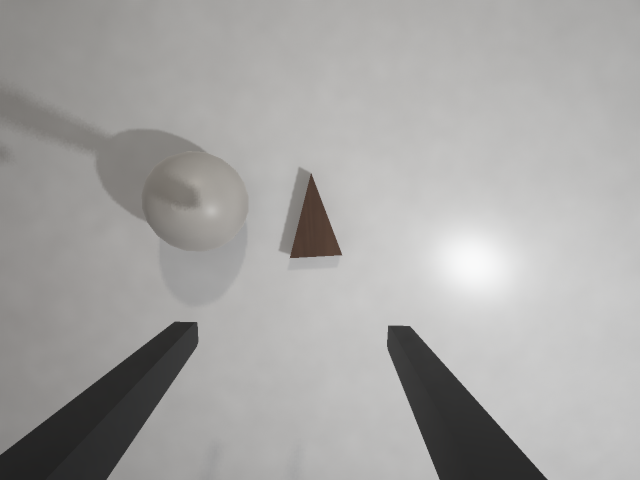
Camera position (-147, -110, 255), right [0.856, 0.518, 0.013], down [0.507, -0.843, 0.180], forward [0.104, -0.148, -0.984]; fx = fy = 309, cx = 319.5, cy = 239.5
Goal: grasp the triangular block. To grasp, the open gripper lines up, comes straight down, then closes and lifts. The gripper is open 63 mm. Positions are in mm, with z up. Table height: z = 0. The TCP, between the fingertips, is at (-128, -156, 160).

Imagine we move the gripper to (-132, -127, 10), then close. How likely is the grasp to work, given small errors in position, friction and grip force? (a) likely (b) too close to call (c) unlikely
b

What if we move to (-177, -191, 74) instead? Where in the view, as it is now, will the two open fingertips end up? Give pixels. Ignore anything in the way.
(152, 271) and (256, 274)

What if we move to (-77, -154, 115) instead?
(328, 335) and (455, 338)

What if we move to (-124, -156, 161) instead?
(206, 339) and (397, 343)

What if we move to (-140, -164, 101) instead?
(213, 278) and (334, 281)

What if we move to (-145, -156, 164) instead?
(144, 312) and (345, 315)

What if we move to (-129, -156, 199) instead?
(123, 422) and (428, 425)

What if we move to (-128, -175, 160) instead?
(172, 376) and (357, 378)
